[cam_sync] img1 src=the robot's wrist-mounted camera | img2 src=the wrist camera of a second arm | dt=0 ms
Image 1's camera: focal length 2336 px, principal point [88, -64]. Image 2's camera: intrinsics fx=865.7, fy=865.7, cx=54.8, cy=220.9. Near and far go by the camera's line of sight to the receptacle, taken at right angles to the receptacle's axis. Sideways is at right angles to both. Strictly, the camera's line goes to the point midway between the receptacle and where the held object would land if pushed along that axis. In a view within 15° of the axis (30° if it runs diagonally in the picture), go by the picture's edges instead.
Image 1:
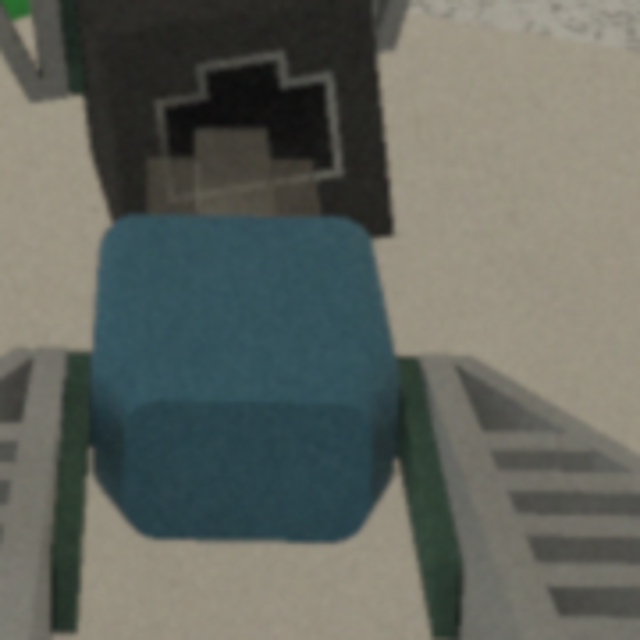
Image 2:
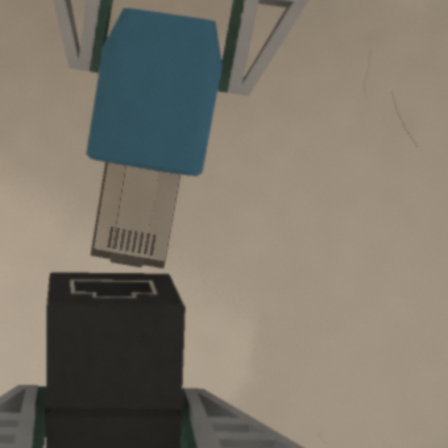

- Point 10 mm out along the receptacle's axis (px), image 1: [275, 189]
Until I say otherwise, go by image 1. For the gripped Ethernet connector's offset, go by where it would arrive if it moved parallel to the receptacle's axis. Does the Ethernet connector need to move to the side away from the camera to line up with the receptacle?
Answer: No
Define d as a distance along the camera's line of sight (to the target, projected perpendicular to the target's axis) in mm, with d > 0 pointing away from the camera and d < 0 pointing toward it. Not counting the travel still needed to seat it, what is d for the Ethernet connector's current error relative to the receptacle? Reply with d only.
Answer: 2.0
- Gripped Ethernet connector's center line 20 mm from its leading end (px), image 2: [149, 133]
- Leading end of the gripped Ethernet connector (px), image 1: [229, 200]
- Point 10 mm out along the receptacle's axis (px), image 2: [113, 223]
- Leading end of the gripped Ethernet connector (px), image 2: [128, 258]
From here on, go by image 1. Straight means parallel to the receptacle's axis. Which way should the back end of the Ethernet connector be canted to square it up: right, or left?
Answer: It should be canted right.
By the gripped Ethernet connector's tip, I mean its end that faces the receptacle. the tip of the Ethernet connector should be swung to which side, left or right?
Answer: left
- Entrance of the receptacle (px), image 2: [112, 286]
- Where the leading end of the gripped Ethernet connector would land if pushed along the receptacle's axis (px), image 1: [220, 180]
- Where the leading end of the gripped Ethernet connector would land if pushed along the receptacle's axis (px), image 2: [127, 282]
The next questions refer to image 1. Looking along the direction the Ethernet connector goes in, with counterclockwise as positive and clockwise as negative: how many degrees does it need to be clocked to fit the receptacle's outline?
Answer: 7°
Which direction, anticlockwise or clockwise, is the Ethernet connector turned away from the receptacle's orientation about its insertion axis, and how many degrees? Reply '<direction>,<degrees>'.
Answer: clockwise,7
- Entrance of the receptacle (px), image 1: [249, 137]
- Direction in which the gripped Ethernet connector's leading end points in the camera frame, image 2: [-0.15, 0.97, 0.17]
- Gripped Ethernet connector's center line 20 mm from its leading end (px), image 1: [237, 327]
